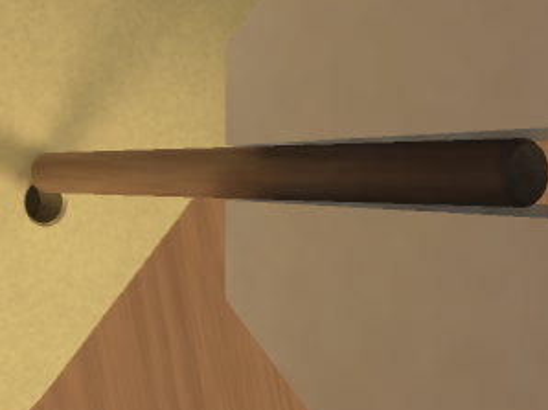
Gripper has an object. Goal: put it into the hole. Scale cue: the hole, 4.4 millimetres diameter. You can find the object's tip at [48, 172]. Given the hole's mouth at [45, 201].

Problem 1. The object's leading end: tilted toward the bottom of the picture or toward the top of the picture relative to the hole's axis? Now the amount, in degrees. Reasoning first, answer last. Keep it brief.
Leading end at [48, 172]
50 mm back along its center line: [334, 172]
If it were straight, that would be at [386, 164]
The difference has a component of 8.1 px toward the bottom of the picture
At about 13.89 px/mm, that's 8.1 / 13.89 = 0.6 mm
Its rear end leans asin(0.6 / 50) = 1° that way, so its leading end points toward the top of the picture
So: 1 deg up
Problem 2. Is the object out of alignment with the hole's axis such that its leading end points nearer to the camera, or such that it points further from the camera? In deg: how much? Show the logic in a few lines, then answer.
If it were straight, the object would be seen about 29° from end-on
It's seen about 24° from end-on
Its rear end leans 29 - 24 = 5° nearer to the camera, so its leading end points further from the camera
So: 5 deg further
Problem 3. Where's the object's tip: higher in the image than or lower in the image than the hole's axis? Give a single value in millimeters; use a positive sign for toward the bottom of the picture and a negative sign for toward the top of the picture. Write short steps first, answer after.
Leading end at [48, 172], hole at [45, 201]
Gap along the axis ≈ 0.3 mm
Pushed straight in, it lands at [46, 172]
Its miss has a component of 28.9 px toward the top of the picture
Scale that way ≈ 9.79 px/mm
Offset = 28.9 / 9.79 = 3.0 mm
So: -3.0
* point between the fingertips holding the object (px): [252, 172]
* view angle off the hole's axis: 29 deg
